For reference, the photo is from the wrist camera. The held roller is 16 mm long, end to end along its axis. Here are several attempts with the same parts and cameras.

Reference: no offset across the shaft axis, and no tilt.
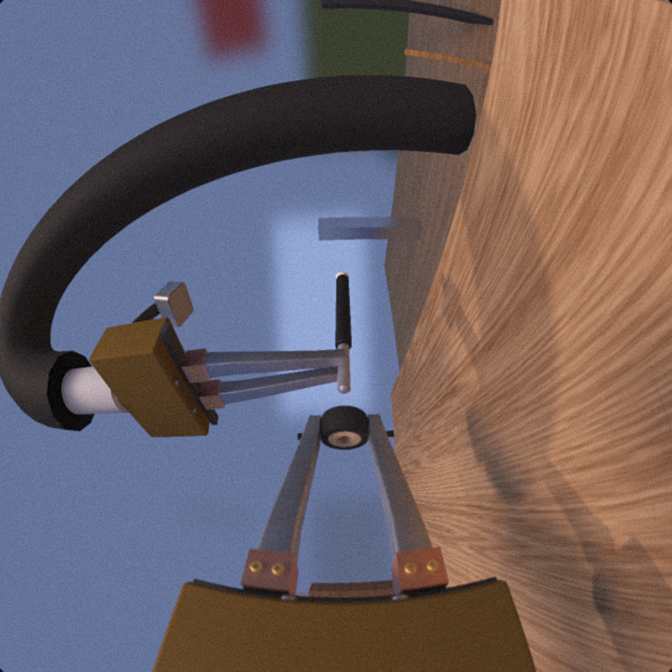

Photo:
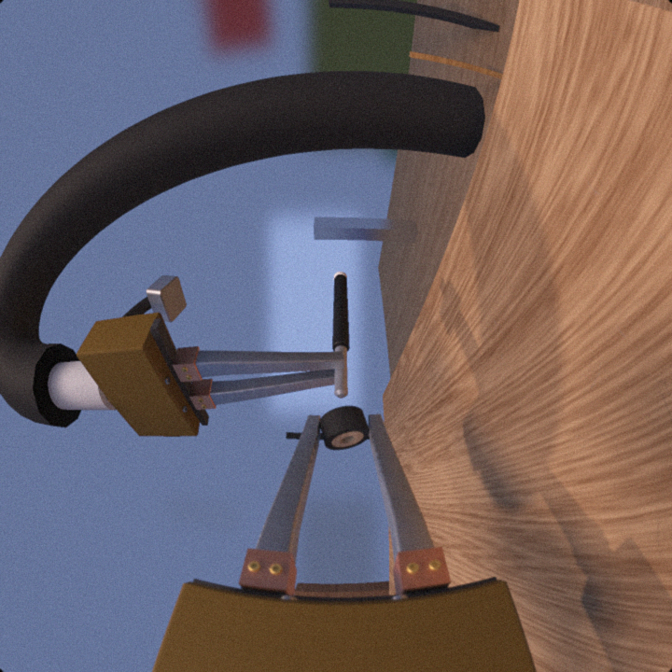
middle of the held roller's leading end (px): (341, 417)
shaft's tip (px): (341, 396)
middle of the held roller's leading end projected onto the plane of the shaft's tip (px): (341, 399)
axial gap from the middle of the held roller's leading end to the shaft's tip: 0.0142 m

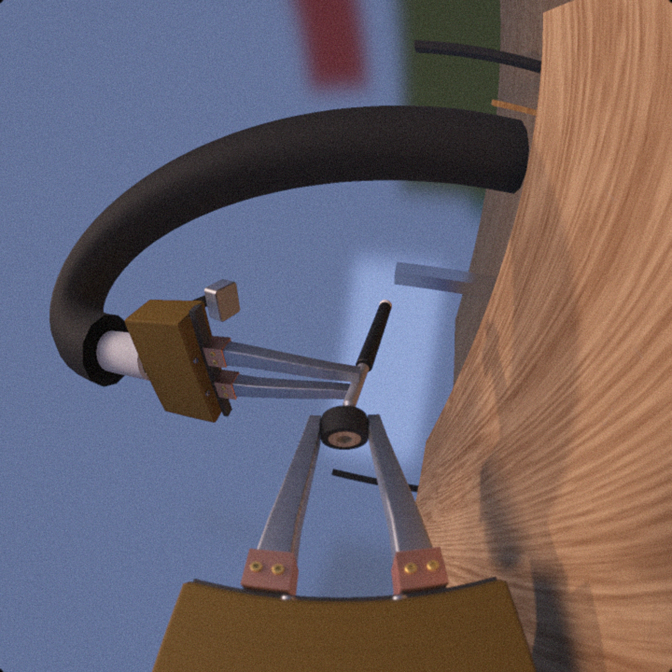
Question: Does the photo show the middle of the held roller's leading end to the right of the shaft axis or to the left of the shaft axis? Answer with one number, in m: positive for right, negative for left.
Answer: 0.0000
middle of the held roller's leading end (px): (344, 417)
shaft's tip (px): (348, 407)
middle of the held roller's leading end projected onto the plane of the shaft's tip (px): (348, 407)
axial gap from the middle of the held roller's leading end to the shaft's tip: 0.0087 m

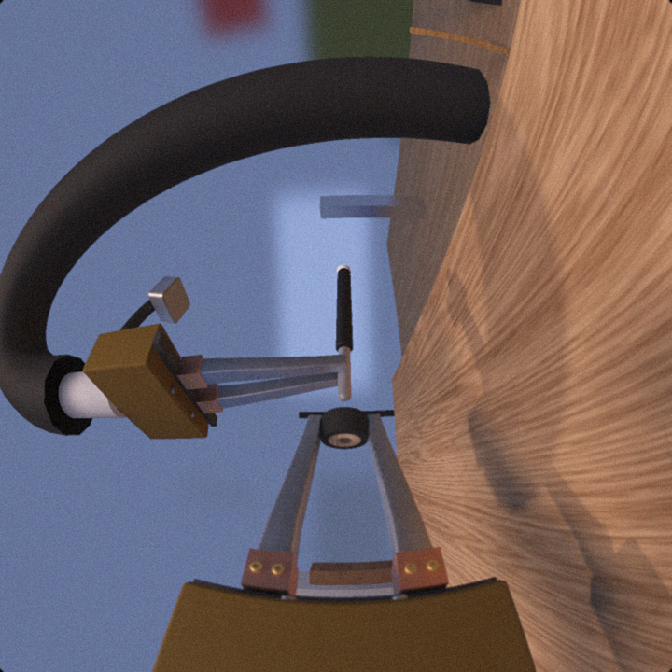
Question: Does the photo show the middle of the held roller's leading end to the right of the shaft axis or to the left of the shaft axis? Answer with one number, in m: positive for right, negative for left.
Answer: 0.0000
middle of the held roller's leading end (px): (344, 417)
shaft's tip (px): (344, 399)
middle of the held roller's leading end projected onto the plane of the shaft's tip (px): (344, 399)
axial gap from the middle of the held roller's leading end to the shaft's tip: 0.0132 m

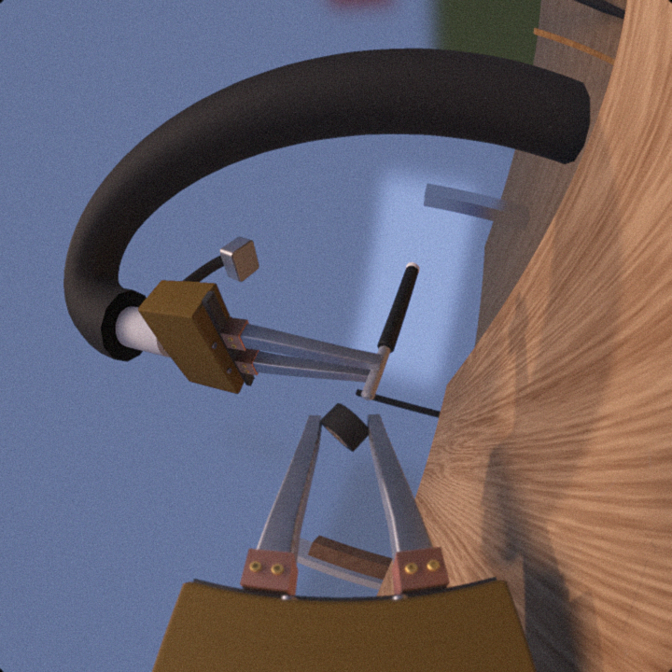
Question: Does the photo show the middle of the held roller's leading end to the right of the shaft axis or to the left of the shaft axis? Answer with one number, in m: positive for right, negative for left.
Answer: -0.0030
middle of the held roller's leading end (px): (354, 418)
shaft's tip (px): (366, 398)
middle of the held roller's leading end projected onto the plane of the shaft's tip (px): (362, 396)
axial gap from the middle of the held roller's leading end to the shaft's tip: 0.0170 m

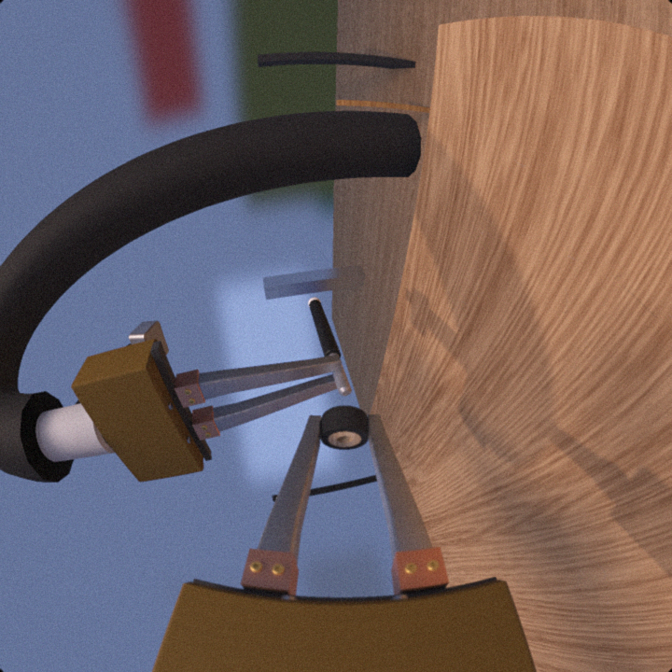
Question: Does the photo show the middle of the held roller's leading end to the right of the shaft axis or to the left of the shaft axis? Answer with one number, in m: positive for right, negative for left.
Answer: -0.0060
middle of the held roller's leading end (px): (344, 417)
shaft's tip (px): (345, 393)
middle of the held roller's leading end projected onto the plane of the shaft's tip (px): (338, 398)
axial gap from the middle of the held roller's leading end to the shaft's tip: 0.0186 m

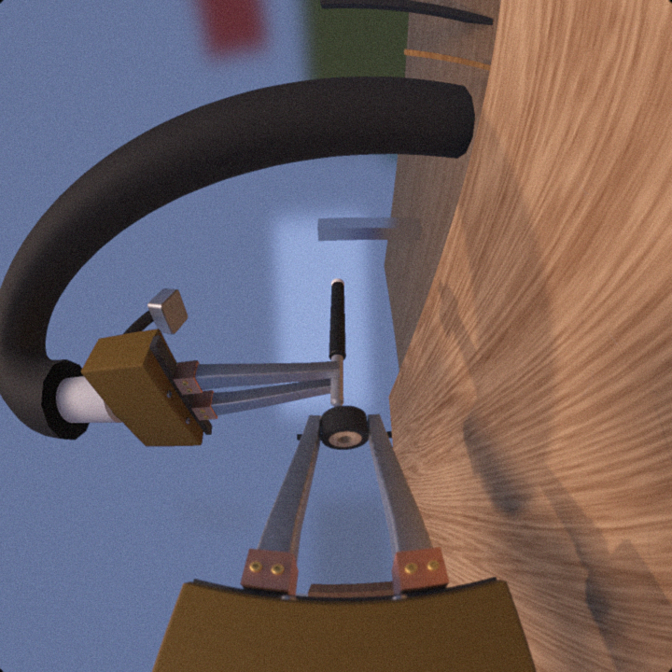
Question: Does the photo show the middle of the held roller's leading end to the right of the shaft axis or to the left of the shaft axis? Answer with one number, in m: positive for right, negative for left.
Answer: 0.0045
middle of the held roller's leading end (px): (343, 417)
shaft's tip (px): (336, 405)
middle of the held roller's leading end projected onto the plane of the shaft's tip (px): (343, 402)
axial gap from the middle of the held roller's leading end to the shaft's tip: 0.0116 m

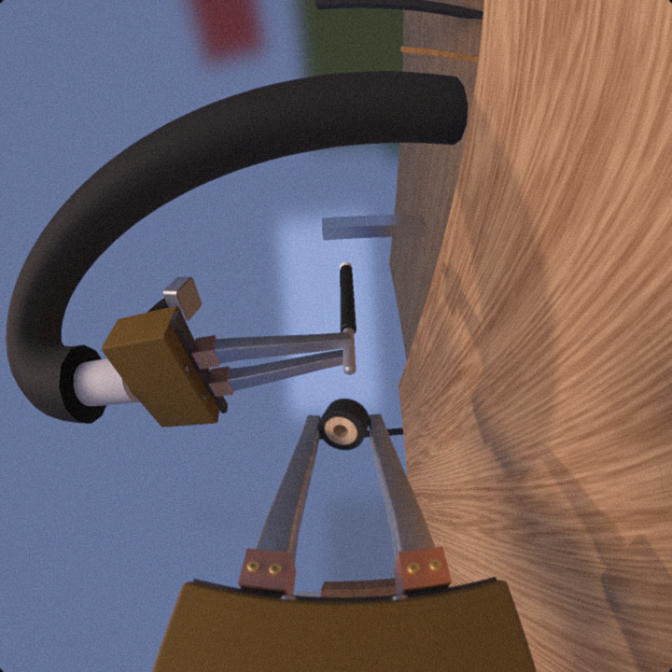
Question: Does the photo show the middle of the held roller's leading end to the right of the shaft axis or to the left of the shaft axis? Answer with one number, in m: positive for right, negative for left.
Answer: -0.0021
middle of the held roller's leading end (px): (347, 417)
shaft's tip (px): (349, 372)
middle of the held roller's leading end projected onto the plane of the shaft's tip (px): (346, 377)
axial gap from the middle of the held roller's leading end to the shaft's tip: 0.0336 m
